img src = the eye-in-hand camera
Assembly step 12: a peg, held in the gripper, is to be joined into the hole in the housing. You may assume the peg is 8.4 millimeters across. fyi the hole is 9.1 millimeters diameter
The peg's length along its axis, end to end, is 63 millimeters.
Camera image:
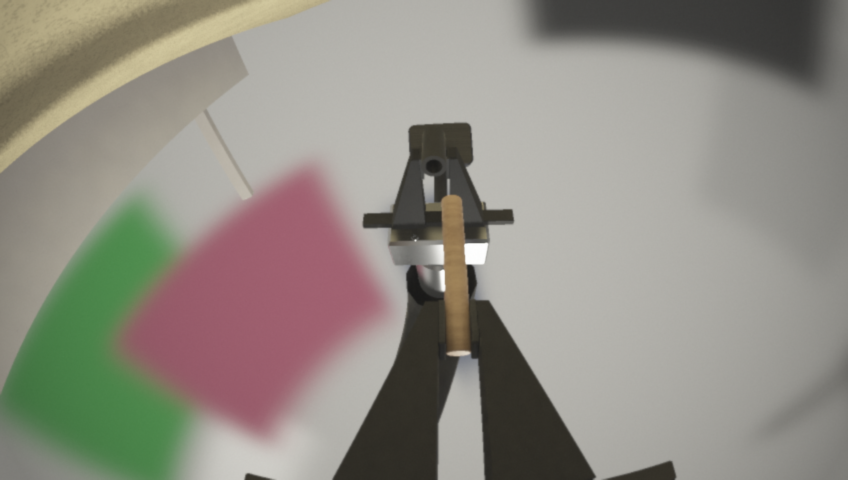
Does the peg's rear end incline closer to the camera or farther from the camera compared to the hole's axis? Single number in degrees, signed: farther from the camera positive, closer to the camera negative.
12
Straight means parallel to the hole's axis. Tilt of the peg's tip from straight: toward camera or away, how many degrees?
Toward, 12°
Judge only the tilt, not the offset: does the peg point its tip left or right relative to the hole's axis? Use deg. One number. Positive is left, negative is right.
1
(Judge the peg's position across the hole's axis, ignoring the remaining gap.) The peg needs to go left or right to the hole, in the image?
Left
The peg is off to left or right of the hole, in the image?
Right
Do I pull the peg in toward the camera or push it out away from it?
Push it out away from the camera, 13.3 mm.
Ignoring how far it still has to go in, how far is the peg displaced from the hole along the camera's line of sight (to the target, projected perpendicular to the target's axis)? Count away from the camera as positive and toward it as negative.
-13.3 mm
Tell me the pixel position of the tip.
[451, 200]
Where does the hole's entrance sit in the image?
[433, 166]
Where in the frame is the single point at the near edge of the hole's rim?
[433, 159]
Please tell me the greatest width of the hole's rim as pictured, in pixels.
17
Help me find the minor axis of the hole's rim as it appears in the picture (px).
14
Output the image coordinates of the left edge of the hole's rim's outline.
[425, 166]
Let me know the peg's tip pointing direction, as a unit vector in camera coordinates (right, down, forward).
[0.00, -0.85, 0.53]
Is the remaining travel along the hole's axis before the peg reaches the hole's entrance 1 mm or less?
No
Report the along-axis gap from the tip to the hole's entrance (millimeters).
43.8
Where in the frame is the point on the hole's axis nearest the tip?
[433, 223]
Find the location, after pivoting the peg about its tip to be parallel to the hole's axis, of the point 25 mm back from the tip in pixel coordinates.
[453, 245]
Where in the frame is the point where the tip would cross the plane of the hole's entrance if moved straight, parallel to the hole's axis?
[448, 145]
